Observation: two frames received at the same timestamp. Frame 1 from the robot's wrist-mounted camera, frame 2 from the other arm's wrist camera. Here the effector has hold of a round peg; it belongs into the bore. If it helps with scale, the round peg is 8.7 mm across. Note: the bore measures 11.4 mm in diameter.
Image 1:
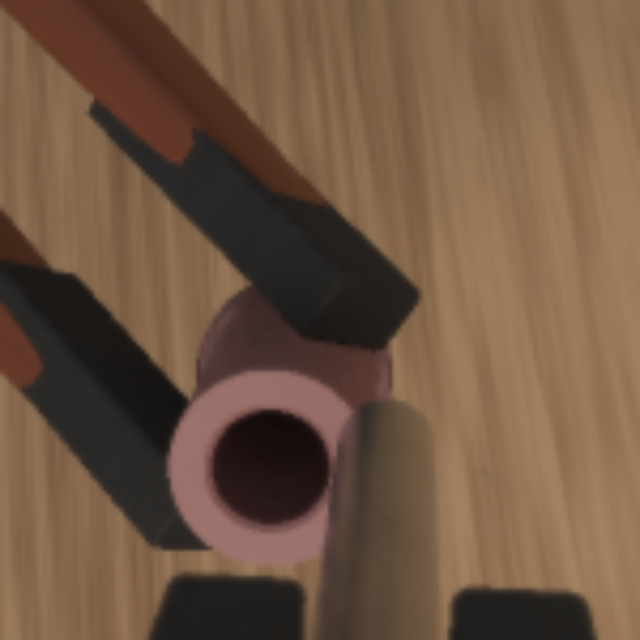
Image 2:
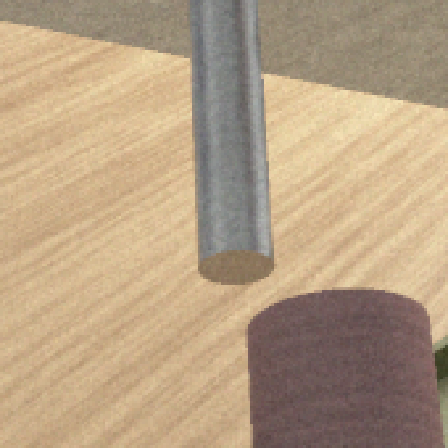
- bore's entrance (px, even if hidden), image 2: (338, 328)
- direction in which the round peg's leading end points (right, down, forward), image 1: [-0.02, -0.18, 0.98]
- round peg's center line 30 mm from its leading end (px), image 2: (225, 49)
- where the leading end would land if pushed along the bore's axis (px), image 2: (241, 358)
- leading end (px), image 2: (236, 267)
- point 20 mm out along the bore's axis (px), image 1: (254, 533)

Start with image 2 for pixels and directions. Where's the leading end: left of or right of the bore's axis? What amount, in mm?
left, 10.6 mm
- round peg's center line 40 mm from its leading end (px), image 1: (378, 596)
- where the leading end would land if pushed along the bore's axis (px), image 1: (388, 415)
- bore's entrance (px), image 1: (270, 469)

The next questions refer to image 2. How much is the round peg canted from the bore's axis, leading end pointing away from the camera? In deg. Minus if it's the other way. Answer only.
0

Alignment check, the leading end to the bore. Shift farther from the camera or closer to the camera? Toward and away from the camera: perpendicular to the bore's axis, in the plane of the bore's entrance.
closer

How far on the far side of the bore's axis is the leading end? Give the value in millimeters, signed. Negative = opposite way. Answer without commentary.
+6.4
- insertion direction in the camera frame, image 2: [0.09, 0.90, -0.42]
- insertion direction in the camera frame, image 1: [-0.02, -0.18, 0.98]
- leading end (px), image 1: (386, 446)
